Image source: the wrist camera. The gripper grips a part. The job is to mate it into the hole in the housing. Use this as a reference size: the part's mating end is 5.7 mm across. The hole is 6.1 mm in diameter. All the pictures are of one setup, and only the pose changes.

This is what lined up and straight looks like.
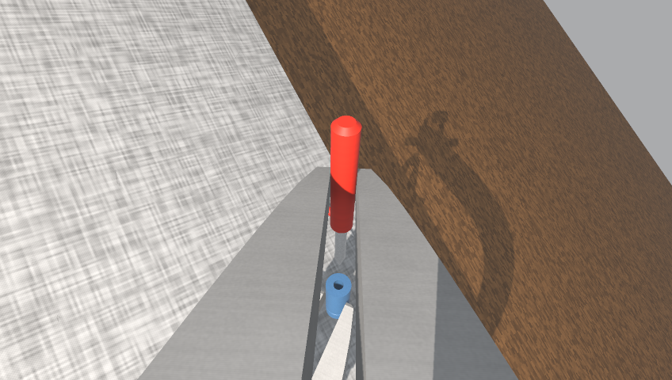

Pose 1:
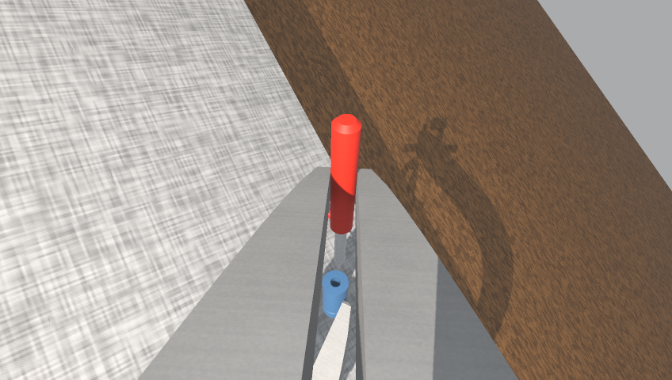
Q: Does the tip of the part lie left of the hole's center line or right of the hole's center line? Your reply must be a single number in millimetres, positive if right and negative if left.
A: 1.5
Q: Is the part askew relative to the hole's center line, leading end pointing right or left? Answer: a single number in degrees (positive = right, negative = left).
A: 0
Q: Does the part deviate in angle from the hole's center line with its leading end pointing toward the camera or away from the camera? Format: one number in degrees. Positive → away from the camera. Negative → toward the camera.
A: -1
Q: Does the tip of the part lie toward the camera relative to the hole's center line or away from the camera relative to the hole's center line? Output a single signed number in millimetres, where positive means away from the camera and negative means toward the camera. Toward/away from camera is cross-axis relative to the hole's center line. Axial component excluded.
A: -0.4
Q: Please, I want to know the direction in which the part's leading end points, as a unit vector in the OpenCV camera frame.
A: [-0.02, 0.67, 0.74]

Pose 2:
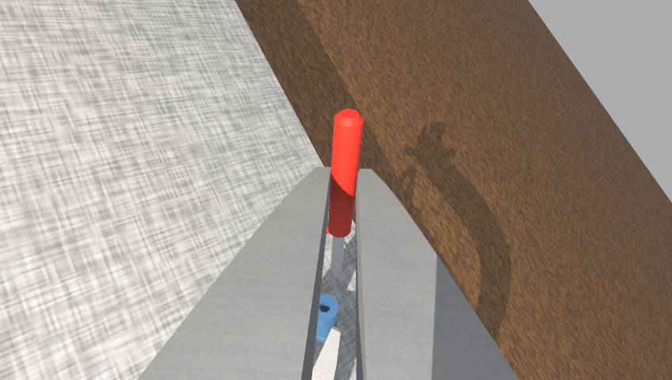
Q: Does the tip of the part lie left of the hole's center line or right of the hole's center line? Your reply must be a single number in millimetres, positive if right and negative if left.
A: 5.3
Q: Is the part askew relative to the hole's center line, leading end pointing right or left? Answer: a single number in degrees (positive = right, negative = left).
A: -2
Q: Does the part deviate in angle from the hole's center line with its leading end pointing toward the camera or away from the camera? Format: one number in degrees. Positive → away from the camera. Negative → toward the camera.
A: -6
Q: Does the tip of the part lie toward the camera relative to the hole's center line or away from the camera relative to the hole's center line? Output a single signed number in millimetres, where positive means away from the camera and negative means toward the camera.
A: 7.1
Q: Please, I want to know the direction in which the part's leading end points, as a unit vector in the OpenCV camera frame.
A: [-0.05, 0.74, 0.67]

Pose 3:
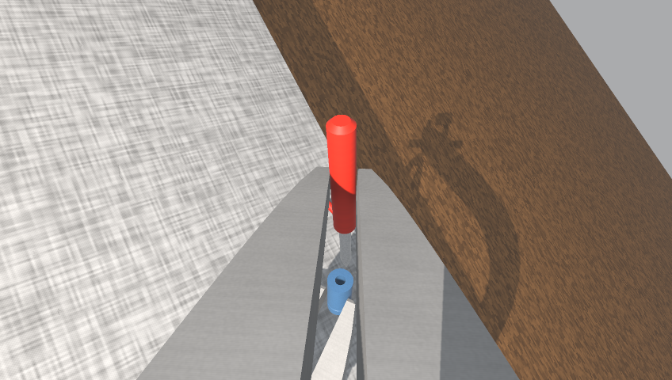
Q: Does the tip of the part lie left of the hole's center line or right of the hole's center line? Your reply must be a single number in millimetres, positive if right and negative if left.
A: 2.8
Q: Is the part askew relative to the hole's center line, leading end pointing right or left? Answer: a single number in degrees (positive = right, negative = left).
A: 3
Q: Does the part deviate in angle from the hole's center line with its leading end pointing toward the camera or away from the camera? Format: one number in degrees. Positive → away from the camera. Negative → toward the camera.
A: -1
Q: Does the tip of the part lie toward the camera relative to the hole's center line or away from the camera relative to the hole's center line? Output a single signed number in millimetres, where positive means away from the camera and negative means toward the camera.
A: -1.5
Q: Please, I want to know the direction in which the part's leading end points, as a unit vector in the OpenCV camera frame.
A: [0.04, 0.66, 0.75]

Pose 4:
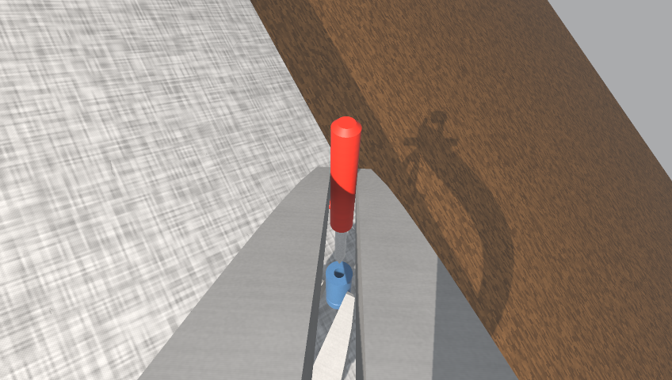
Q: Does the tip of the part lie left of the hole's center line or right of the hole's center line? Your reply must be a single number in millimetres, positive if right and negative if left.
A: -0.1
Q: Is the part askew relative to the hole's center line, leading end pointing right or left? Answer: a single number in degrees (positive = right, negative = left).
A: 0
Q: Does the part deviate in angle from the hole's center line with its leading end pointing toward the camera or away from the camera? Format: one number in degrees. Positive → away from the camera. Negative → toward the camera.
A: 0
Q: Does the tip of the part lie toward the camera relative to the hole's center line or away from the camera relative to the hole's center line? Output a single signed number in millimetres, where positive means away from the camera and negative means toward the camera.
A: 0.1
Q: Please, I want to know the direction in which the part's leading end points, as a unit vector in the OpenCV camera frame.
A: [-0.02, 0.64, 0.77]

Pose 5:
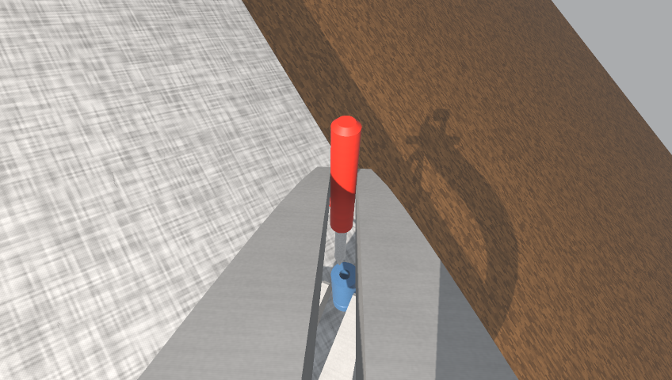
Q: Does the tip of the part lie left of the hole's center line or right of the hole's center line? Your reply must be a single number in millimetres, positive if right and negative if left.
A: -2.8
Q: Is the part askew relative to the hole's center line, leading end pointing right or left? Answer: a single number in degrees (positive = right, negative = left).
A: -2
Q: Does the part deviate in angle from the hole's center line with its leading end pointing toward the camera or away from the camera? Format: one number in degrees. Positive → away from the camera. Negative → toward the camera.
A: 0
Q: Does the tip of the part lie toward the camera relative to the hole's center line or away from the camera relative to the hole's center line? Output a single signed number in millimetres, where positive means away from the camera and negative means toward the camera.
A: 1.8
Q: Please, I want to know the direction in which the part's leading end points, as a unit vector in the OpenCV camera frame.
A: [-0.02, 0.65, 0.76]
